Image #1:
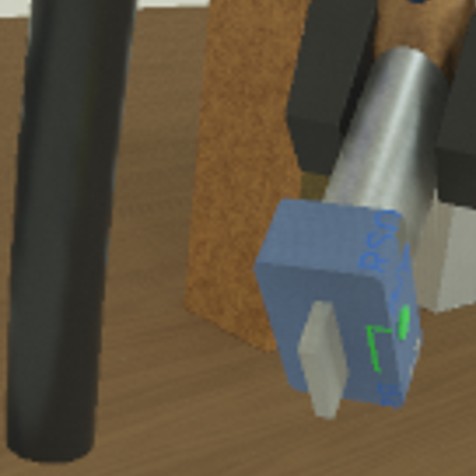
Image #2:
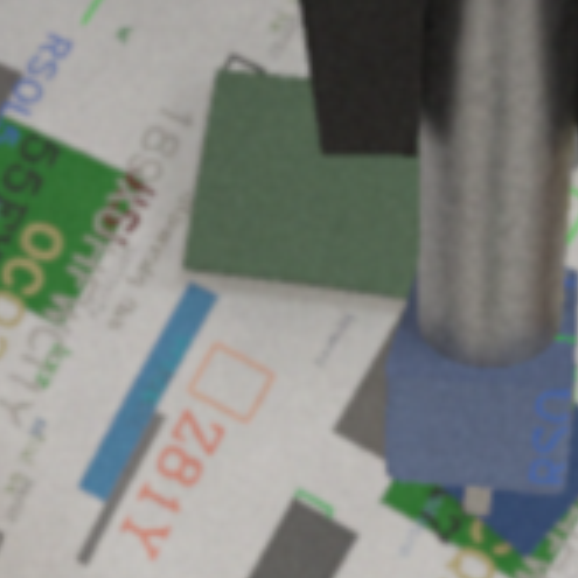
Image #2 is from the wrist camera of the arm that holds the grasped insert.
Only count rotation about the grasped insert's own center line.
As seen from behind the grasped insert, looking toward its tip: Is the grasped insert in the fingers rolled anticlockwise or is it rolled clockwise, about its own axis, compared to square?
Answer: clockwise

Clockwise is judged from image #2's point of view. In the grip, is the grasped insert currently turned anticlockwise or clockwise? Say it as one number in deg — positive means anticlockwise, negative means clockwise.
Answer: -8

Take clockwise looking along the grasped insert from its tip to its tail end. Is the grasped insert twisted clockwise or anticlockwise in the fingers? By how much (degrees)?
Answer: anticlockwise, 8°
